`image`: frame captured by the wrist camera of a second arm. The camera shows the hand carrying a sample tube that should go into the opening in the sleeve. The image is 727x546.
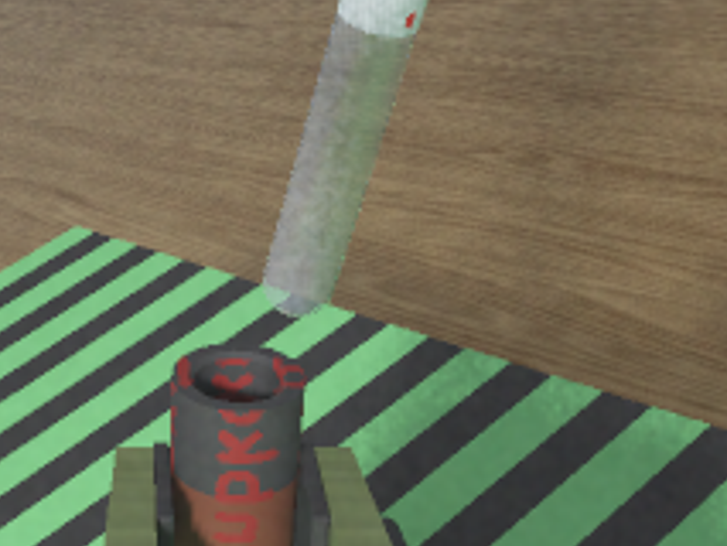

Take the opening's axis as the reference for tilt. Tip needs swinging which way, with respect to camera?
Toward the camera.
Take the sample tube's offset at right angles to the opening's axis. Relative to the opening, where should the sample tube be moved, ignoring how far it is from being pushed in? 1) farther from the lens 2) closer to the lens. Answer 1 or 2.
2
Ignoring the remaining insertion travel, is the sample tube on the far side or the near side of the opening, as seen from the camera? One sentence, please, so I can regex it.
It is on the far side.
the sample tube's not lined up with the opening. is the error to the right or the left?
to the right
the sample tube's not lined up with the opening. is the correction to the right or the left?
to the left
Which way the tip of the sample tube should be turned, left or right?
It should be turned to the right.
